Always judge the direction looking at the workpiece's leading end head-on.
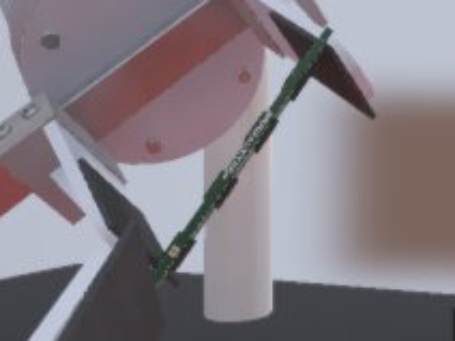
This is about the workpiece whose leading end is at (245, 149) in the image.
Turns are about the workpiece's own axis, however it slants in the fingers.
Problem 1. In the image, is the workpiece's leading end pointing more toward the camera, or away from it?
Toward

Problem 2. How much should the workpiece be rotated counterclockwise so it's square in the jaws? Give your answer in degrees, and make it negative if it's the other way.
-16
